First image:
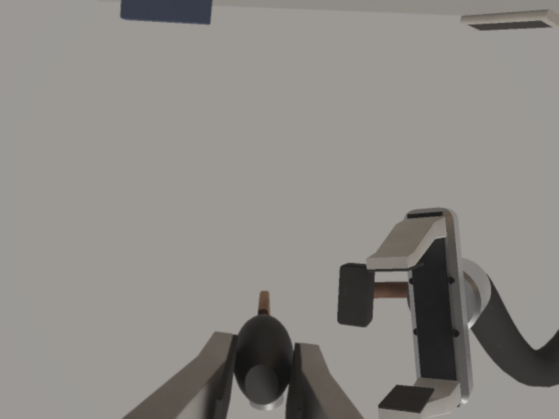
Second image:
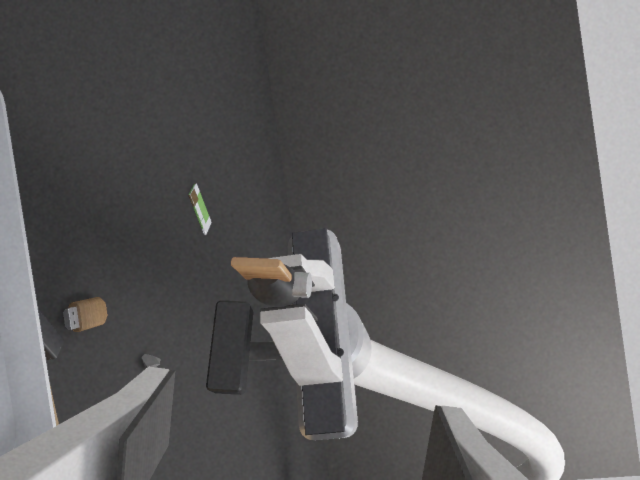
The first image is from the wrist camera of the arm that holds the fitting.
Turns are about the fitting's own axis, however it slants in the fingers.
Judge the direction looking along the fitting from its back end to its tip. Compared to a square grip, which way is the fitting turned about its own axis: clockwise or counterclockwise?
Counterclockwise
